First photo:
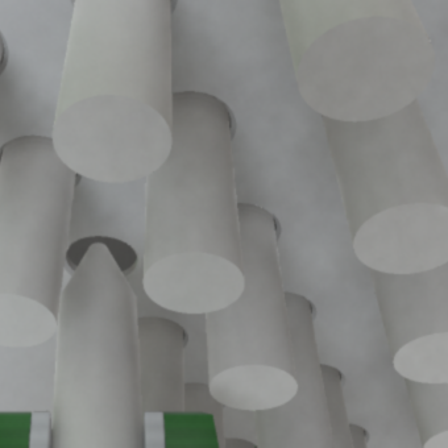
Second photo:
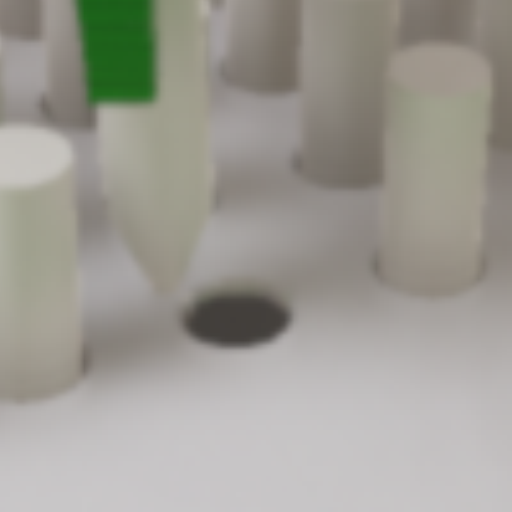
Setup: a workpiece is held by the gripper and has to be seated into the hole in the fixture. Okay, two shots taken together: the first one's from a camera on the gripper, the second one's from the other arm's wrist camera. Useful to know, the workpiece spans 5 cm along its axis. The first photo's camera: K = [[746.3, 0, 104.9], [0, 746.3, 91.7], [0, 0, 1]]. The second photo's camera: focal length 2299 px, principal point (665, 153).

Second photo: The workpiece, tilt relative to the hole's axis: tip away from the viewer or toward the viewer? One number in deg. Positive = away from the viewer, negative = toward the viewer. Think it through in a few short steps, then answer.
Tip at (165, 287)
20 mm back along its center line: (154, 134)
If it were straight, that would be at (162, 140)
The difference has a component of 6.8 px away from the viewer
At about 4.9 px/mm, that's 6.8 / 4.9 = 1.4 mm
Its back end leans asin(1.4 / 20) = 4° that way, so its tip points toward the viewer
Final answer: -4
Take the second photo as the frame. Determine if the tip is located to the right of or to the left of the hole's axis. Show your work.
Tip at (165, 287), hole at (236, 311)
Gap along the axis ≈ 3.6 mm
Pushed straight in, it lands at (165, 312)
Its miss has a component of 70.8 px to the left
Scale that way ≈ 8.81 px/mm
Offset = 70.8 / 8.81 = 8.0 mm
Final answer: Left
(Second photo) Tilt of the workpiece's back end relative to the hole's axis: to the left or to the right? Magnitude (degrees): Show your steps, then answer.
Tip at (165, 287)
20 mm back along its center line: (154, 134)
If it were straight, that would be at (162, 140)
The difference has a component of 8.7 px to the left
At about 9.29 px/mm, that's 8.7 / 9.29 = 0.9 mm
Its back end leans asin(0.9 / 20) = 3° that way, so its tip points to the right
Final answer: Left, 3°
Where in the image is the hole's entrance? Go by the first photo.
(101, 261)
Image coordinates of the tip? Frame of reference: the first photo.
(98, 248)
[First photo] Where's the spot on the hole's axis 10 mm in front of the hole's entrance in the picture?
(97, 311)
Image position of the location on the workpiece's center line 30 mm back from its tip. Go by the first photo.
(97, 422)
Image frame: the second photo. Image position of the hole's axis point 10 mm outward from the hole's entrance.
(236, 241)
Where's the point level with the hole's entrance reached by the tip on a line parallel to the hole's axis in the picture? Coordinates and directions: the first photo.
(99, 231)
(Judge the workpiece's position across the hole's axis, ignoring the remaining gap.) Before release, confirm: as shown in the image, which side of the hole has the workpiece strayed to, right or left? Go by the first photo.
Left
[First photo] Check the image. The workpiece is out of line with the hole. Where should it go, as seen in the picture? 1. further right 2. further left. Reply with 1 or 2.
1
